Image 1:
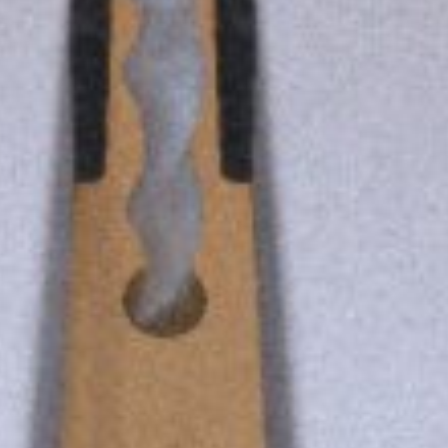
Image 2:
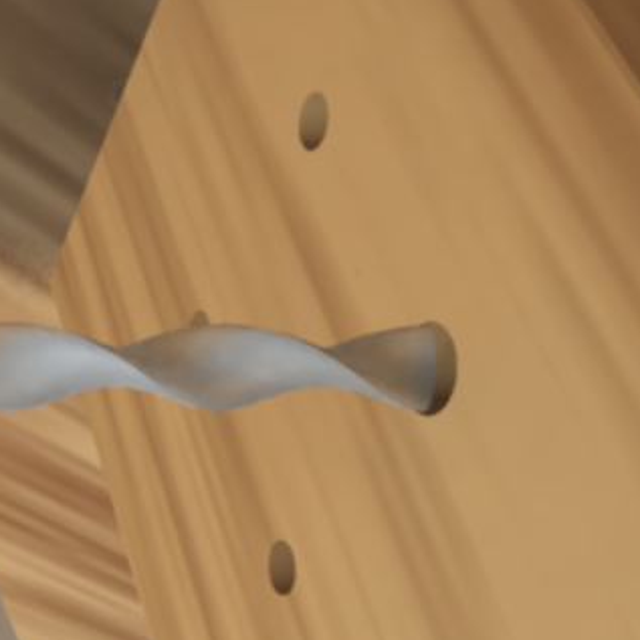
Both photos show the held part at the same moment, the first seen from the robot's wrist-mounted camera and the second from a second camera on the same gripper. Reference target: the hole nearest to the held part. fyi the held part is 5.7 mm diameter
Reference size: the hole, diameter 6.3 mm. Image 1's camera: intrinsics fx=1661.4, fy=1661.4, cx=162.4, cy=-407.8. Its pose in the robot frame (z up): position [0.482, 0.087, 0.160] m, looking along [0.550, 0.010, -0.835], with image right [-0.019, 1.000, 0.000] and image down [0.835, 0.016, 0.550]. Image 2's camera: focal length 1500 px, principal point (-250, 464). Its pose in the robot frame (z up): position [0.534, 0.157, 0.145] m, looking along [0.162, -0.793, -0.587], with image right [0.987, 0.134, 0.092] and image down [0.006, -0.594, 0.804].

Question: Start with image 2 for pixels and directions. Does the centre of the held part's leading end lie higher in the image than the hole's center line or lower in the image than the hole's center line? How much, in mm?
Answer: 0.0 mm
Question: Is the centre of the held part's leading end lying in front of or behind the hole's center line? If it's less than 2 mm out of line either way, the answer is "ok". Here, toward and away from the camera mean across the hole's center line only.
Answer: ok
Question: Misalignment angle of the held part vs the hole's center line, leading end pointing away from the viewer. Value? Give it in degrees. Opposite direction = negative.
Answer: 0
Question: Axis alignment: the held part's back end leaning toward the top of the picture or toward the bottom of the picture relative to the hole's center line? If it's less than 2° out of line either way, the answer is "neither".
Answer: neither
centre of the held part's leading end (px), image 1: (163, 296)
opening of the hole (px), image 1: (164, 299)
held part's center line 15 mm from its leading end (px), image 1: (163, 165)
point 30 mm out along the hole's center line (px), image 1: (165, 17)
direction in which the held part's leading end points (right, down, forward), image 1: [0.00, 0.84, 0.55]
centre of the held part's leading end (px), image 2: (424, 368)
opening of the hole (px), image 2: (428, 369)
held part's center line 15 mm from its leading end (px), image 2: (209, 367)
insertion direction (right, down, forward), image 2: [0.99, -0.01, 0.15]
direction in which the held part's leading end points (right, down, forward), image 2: [0.99, -0.01, 0.15]
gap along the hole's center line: 0.2 mm
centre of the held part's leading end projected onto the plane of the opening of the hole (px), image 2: (426, 368)
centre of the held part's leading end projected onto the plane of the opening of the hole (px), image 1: (163, 297)
